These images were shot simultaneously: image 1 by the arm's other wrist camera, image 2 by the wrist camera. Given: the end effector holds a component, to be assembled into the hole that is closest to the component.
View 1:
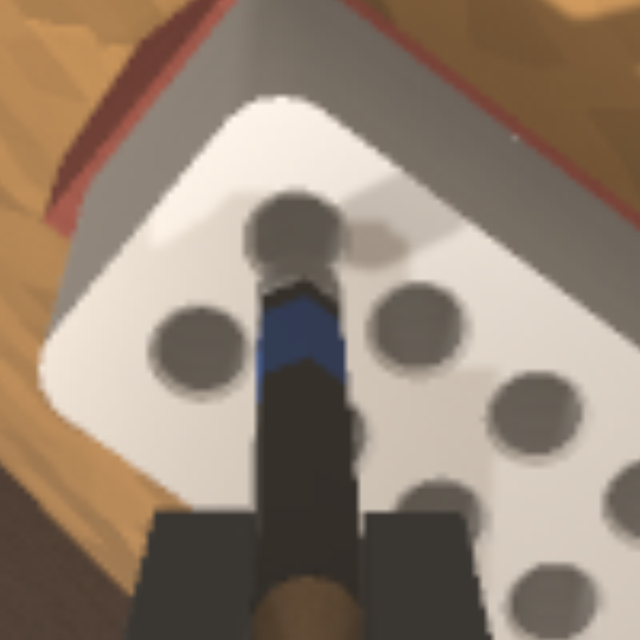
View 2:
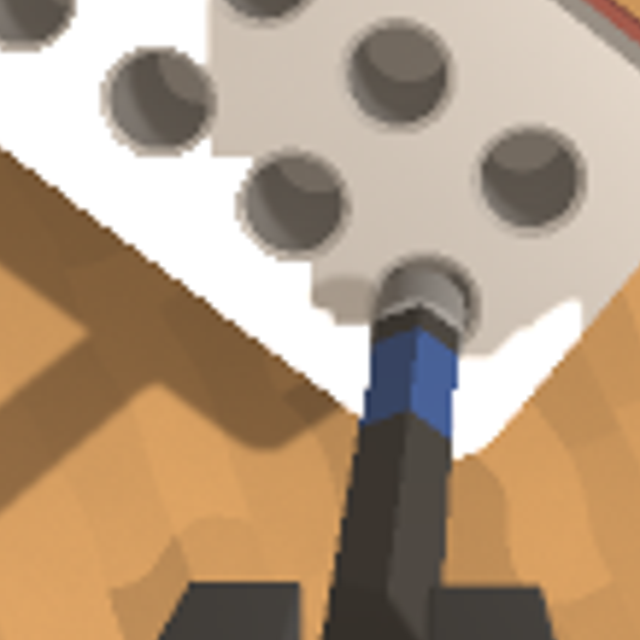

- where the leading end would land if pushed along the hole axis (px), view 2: (422, 288)
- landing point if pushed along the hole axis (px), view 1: (299, 258)

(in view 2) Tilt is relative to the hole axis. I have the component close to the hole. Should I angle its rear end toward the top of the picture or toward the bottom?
Top

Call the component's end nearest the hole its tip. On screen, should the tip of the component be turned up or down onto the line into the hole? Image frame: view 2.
down
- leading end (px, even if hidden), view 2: (420, 310)
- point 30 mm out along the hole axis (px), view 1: (295, 343)
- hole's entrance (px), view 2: (424, 307)

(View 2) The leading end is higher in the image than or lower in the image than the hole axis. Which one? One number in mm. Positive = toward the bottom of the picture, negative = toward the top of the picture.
-2

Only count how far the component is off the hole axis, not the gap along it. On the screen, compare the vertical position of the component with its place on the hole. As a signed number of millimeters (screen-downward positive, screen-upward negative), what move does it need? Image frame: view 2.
+2 mm
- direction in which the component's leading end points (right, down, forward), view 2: [0.00, -0.34, 0.94]
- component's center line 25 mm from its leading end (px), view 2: (409, 398)
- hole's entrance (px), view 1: (297, 240)
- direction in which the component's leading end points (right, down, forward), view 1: [0.01, -0.23, 0.97]
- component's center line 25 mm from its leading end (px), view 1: (300, 359)
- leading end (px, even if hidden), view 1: (298, 292)

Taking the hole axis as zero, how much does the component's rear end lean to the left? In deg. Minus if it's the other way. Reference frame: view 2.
0.9

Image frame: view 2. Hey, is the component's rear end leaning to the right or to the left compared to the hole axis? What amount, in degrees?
left, 0.9°

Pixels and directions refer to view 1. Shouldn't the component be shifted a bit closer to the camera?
Yes

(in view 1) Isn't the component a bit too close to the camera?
No
